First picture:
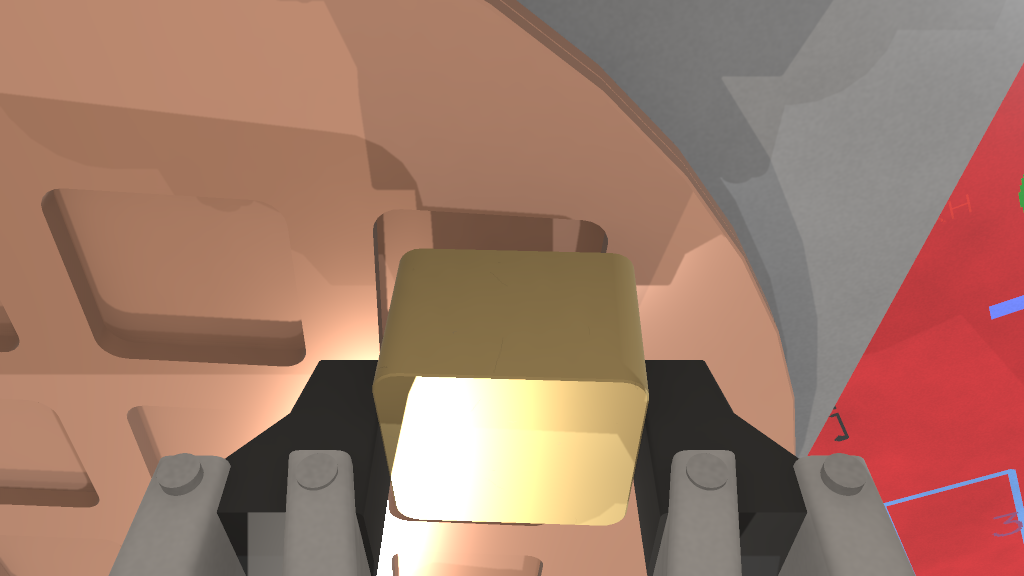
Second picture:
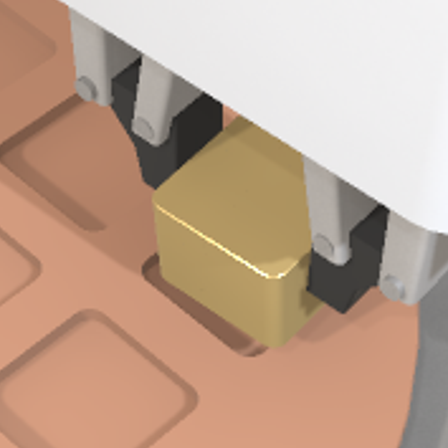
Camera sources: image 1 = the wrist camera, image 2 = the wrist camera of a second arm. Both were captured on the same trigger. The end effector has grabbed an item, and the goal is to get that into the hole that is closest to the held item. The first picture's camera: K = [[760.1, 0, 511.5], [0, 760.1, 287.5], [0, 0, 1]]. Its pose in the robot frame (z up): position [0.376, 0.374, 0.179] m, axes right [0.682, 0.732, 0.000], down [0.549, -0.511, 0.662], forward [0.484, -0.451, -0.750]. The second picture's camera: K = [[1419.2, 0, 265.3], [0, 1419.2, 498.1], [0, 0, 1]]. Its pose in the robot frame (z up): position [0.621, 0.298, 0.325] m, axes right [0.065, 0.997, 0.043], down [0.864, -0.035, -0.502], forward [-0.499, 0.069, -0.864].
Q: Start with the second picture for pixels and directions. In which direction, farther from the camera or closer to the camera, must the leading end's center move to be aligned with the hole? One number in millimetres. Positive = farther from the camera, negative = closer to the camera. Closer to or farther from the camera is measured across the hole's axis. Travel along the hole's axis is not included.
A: 2.8

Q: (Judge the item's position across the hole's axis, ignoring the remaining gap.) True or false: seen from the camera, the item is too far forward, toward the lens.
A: True

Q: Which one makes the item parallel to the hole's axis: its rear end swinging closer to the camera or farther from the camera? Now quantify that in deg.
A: 0 degrees

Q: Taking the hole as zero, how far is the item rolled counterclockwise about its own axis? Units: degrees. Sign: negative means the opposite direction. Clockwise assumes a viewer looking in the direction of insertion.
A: 4

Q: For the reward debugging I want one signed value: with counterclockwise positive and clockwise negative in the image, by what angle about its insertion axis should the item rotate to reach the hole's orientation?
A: -4°

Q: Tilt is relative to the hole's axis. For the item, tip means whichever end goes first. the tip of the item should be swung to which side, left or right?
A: left

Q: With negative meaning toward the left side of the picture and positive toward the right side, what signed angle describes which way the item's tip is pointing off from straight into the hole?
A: +3°

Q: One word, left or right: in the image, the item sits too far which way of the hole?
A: right

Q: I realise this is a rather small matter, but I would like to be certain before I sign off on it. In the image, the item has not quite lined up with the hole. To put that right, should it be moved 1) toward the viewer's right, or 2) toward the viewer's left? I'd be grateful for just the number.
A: 2

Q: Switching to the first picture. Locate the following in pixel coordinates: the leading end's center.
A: (516, 331)

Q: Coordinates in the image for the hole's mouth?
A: (486, 303)

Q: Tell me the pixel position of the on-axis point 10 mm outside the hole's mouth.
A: (484, 350)

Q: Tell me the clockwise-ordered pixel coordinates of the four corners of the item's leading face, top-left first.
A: (396, 246), (636, 252), (614, 402), (417, 396)

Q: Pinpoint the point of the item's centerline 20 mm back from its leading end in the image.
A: (510, 444)

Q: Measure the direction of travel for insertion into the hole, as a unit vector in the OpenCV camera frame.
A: [0.00, -0.66, 0.75]

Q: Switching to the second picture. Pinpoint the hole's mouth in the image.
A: (247, 270)

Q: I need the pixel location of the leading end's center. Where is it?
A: (265, 263)

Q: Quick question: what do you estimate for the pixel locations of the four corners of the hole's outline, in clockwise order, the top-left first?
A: (132, 269), (245, 184), (361, 271), (249, 364)

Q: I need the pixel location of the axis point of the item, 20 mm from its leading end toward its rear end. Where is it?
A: (264, 196)

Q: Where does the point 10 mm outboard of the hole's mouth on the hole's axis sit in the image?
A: (249, 239)

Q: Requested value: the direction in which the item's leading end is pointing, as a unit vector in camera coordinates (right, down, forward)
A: [0.01, 0.50, 0.87]

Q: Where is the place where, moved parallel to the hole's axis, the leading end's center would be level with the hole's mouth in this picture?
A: (263, 282)

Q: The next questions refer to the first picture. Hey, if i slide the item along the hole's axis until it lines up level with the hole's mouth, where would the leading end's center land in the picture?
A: (515, 304)
